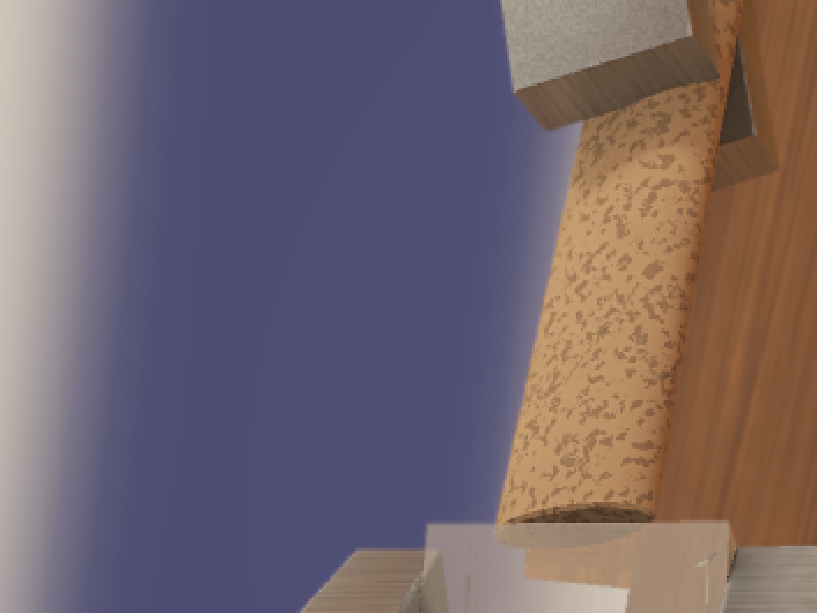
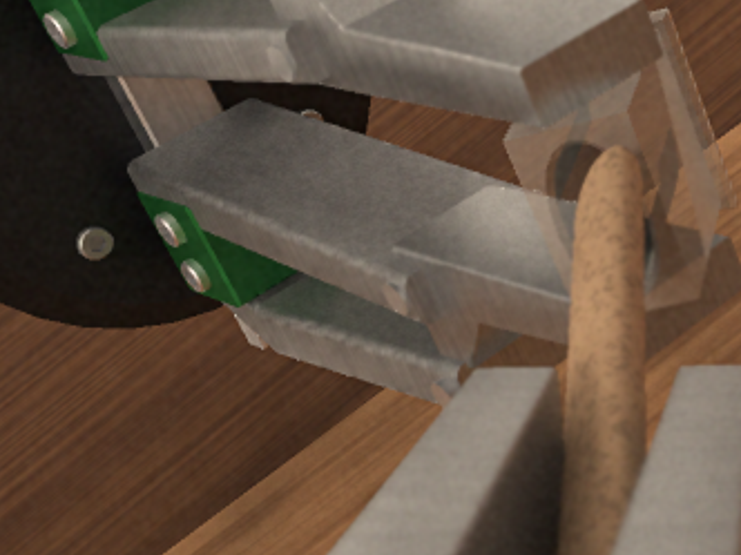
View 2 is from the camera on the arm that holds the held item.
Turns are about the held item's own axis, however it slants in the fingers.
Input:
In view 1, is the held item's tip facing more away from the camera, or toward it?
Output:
toward
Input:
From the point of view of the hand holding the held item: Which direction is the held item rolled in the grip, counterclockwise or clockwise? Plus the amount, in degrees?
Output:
clockwise, 15 degrees
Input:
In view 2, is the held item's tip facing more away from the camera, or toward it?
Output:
away
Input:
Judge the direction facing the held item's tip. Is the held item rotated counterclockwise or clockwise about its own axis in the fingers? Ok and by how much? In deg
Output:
counterclockwise, 15 degrees
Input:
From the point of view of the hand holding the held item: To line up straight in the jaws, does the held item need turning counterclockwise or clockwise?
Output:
counterclockwise
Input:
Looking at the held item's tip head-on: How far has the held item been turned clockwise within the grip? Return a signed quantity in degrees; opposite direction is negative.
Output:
-15
